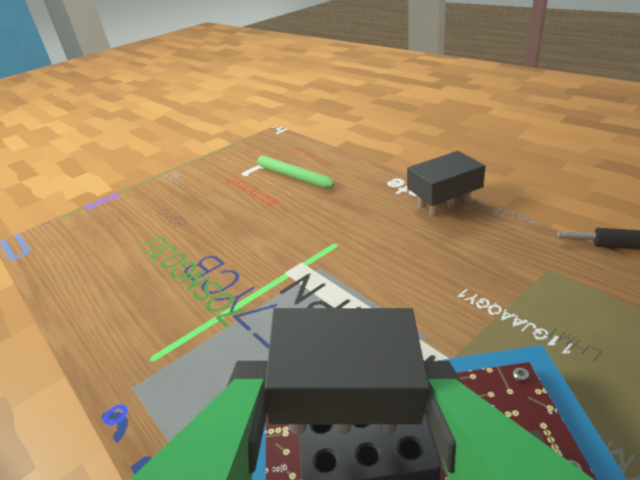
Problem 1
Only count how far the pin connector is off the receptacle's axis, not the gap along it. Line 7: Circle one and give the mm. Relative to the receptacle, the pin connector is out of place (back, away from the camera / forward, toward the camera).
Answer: Back, away from the camera, 1.0 mm
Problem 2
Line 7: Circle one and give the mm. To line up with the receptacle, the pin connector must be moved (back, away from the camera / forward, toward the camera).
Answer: Forward, toward the camera, 1.0 mm
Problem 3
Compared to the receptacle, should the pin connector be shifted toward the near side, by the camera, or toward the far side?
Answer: Toward the near side, 1.0 mm.
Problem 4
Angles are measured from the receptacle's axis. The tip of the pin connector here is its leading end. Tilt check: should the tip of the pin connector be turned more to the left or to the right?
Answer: right
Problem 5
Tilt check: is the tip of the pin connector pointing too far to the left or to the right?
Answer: left
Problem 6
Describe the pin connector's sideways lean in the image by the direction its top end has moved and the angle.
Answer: Right, 6.2°
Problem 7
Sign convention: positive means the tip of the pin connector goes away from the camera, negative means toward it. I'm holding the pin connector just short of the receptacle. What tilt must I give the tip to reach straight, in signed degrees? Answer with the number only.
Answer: -2.7
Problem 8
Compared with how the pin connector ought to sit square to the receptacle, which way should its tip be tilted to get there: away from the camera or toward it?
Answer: Toward it
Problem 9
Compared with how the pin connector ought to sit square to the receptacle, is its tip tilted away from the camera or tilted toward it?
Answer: Away from the camera
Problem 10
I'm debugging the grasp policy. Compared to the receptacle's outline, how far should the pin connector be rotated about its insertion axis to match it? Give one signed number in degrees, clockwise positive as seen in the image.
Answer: -5.4°
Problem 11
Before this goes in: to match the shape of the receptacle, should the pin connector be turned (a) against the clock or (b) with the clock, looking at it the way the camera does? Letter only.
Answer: a
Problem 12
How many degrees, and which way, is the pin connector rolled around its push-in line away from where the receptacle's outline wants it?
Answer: 5.4° clockwise.
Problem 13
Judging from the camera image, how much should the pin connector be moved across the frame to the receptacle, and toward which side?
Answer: 5.4 mm toward the right
